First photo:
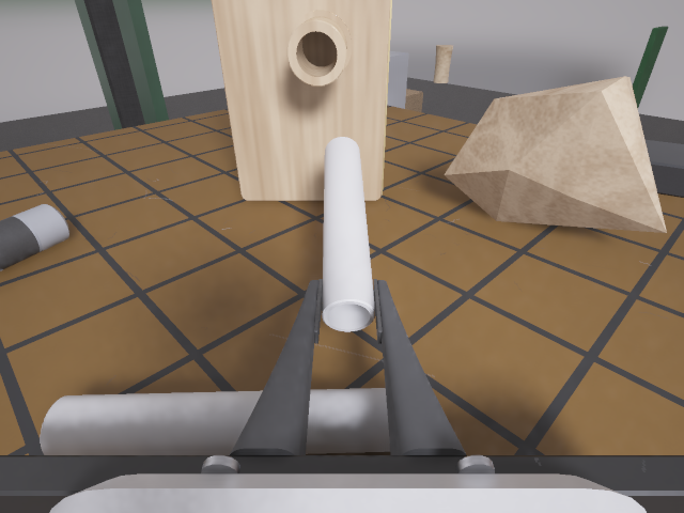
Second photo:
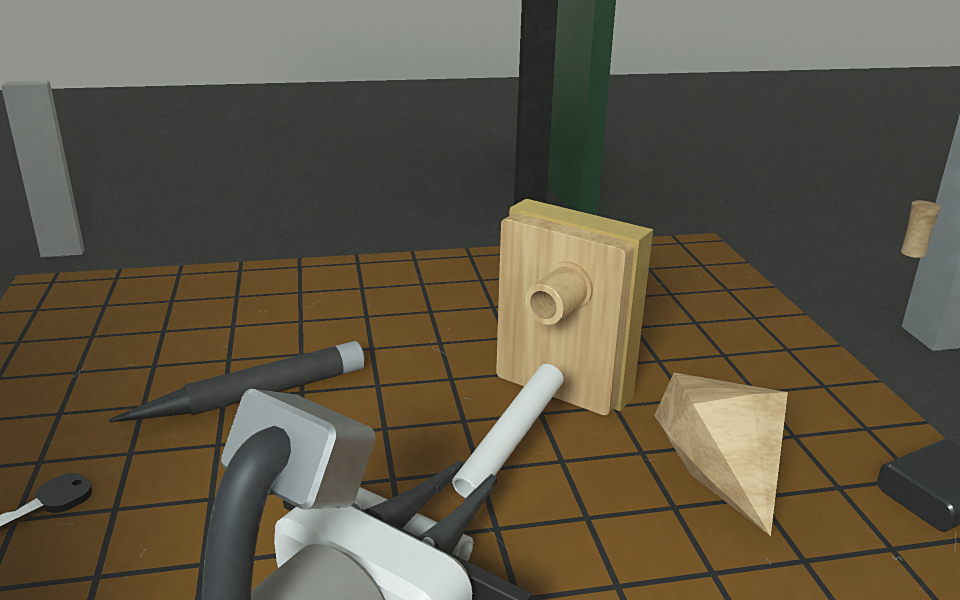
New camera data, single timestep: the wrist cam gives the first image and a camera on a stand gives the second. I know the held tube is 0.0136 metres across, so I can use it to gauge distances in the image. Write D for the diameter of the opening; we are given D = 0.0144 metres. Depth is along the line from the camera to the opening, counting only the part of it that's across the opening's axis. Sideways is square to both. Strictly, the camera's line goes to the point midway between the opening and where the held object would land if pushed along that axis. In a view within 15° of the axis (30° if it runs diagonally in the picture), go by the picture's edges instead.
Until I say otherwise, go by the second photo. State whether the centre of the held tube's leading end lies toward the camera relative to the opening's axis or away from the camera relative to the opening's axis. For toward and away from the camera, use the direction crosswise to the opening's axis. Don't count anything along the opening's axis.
away
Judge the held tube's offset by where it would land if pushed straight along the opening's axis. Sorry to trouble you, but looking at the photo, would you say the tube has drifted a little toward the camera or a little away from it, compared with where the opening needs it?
away
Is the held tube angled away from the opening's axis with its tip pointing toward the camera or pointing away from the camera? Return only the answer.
toward
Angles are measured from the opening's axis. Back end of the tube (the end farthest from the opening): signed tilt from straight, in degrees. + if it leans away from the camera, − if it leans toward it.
8°
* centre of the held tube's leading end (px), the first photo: [342, 152]
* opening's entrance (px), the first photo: [316, 54]
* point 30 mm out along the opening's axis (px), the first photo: [310, 68]
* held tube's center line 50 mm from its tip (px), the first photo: [345, 240]
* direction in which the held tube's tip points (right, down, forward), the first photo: [-0.03, -0.71, 0.70]
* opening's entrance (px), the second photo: [543, 305]
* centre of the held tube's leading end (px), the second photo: [551, 375]
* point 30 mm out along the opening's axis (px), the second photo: [509, 330]
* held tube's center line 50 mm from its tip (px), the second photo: [498, 444]
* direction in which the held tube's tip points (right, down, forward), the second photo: [0.52, -0.56, 0.65]
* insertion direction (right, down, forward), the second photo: [0.55, -0.37, 0.75]
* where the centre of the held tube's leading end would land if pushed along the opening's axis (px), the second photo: [555, 371]
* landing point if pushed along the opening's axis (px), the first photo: [342, 149]
